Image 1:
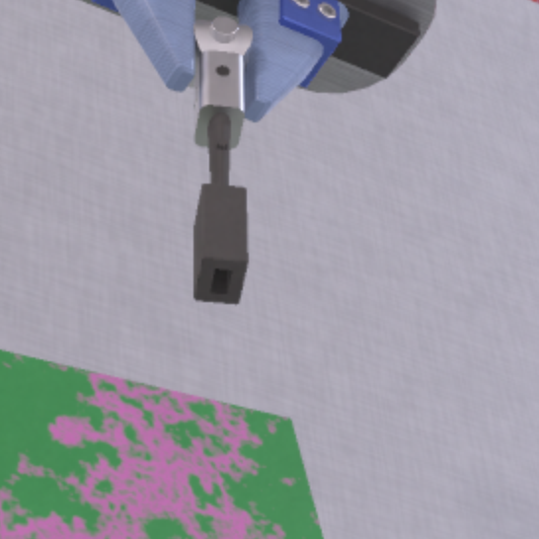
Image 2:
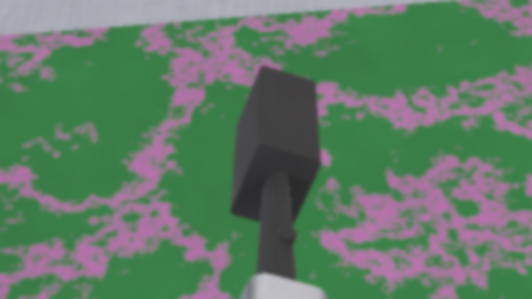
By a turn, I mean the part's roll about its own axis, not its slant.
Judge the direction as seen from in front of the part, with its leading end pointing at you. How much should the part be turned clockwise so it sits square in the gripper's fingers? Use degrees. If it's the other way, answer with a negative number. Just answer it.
19.6
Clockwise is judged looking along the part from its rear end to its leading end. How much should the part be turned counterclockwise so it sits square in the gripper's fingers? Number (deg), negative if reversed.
19.6
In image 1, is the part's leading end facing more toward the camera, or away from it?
Toward
